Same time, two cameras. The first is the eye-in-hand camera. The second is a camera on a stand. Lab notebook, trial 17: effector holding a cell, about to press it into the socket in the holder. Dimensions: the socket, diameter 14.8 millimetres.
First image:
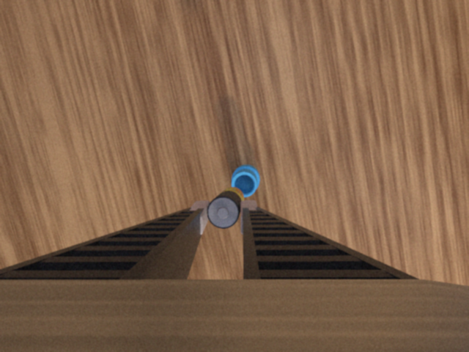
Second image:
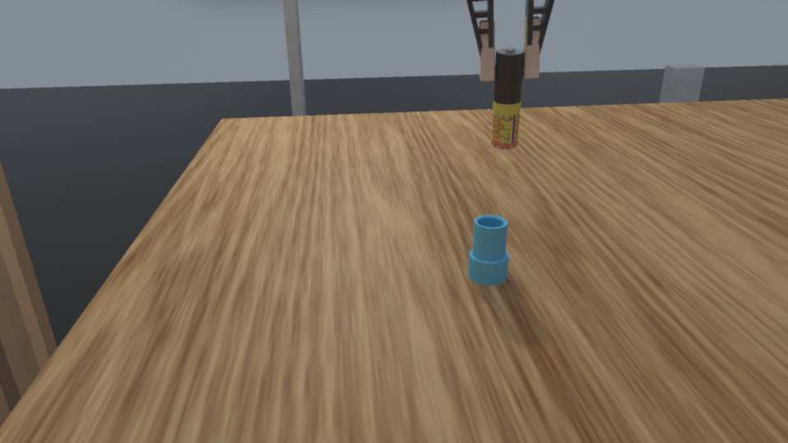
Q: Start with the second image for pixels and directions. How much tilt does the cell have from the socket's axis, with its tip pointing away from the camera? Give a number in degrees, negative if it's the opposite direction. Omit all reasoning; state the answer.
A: +6
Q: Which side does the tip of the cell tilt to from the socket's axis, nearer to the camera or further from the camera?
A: Further
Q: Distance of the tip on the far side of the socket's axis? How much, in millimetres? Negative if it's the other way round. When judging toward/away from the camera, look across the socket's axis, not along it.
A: +1.0
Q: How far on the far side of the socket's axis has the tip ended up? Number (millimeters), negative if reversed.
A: +1.0
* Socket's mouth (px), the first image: (244, 184)
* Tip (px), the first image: (232, 198)
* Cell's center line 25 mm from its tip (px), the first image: (228, 204)
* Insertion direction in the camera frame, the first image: [0.09, -0.14, 0.99]
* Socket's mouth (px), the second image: (490, 221)
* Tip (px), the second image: (504, 144)
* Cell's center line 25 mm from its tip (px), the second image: (507, 100)
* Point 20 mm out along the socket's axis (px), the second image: (492, 189)
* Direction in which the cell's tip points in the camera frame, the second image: [0.03, 0.87, 0.49]
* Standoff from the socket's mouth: 45.5 mm
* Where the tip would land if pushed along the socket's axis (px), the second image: (498, 221)
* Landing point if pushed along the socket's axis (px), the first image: (238, 185)
